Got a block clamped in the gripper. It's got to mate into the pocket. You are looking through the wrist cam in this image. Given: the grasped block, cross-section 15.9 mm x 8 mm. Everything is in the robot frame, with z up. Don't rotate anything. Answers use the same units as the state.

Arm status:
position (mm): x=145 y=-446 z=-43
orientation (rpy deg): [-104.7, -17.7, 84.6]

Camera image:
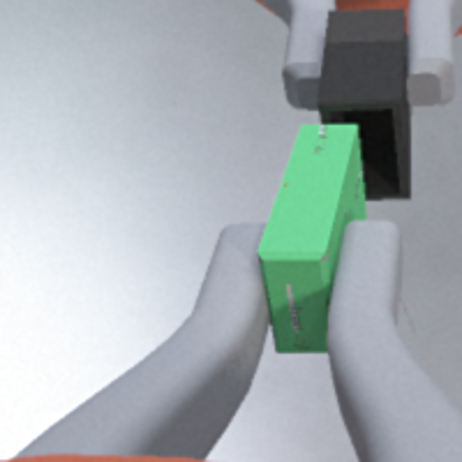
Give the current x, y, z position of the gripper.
x=145 y=-446 z=-43
